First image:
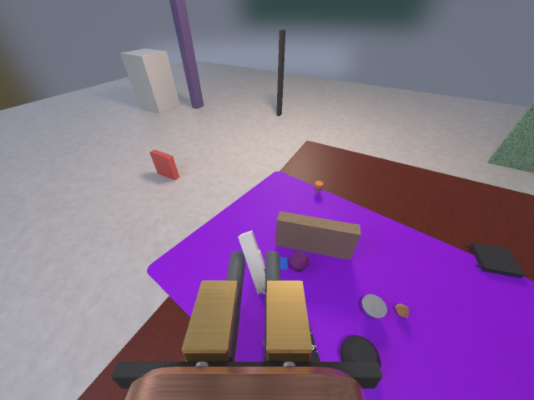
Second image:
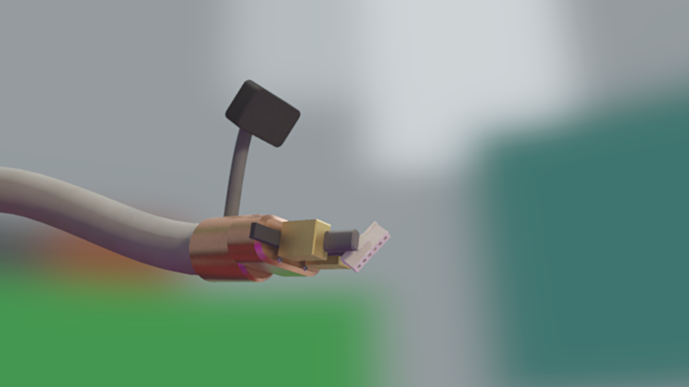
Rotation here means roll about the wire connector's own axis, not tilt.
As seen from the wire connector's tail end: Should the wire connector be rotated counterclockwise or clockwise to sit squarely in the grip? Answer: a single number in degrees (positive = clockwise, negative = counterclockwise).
19
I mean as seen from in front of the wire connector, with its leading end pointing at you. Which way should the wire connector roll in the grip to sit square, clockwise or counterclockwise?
Counterclockwise
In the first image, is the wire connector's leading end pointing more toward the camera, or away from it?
Away
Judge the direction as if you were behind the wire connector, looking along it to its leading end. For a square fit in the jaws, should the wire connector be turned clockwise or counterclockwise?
Clockwise
